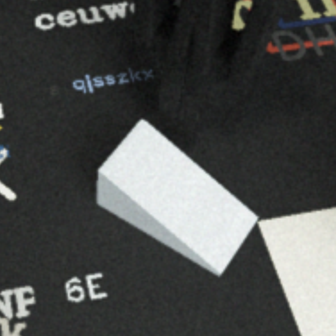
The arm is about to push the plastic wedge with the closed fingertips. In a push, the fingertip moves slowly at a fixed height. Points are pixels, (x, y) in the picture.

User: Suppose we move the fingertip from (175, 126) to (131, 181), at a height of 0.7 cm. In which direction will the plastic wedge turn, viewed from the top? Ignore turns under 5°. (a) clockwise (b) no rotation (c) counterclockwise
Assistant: c
